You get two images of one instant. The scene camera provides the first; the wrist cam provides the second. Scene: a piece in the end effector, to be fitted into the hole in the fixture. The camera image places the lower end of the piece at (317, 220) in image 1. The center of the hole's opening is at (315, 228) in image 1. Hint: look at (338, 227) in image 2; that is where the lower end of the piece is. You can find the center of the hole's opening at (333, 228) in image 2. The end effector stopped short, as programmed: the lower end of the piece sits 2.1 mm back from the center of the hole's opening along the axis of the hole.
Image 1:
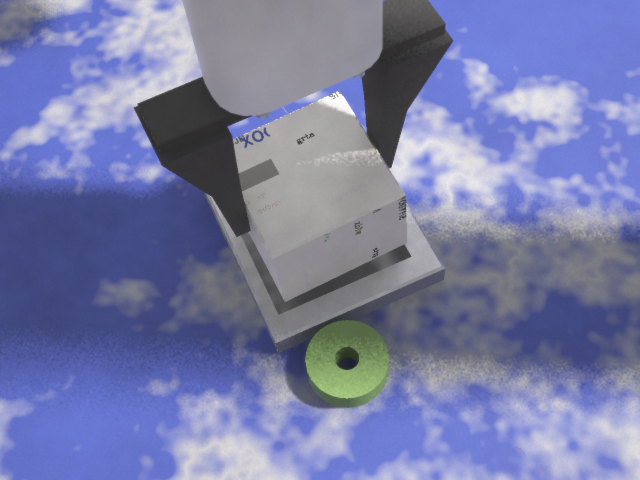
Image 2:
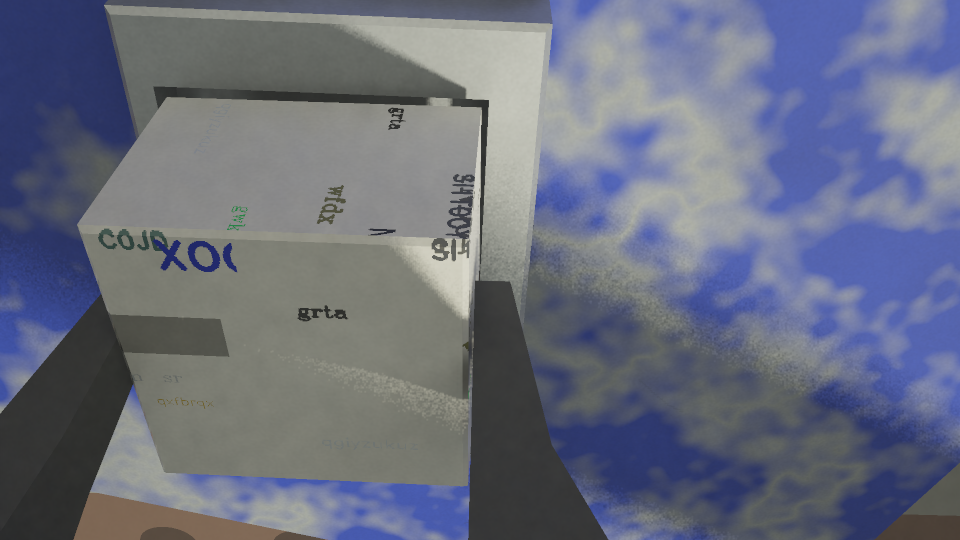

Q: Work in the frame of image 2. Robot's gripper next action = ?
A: Move the piece 2.2 mm farther from the camera. Then guide it straight in.
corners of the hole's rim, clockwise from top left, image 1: (224, 200), (349, 148), (411, 256), (278, 314)
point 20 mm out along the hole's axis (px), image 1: (312, 203)
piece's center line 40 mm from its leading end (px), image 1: (307, 171)
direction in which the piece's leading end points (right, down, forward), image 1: [0.09, 0.46, 0.88]
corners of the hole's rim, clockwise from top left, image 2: (153, 86), (489, 99), (476, 341), (207, 332)
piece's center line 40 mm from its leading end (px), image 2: (296, 371)
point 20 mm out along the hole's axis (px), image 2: (317, 292)
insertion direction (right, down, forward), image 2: [0.01, -0.63, 0.78]
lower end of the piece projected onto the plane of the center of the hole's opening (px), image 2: (340, 221)
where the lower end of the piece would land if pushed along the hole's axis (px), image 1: (317, 223)
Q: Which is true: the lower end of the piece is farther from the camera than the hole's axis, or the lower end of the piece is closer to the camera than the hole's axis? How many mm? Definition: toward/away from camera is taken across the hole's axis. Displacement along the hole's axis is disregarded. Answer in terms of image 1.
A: farther, 2.3 mm
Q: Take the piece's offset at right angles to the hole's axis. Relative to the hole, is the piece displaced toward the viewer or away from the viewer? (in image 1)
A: Away from the viewer
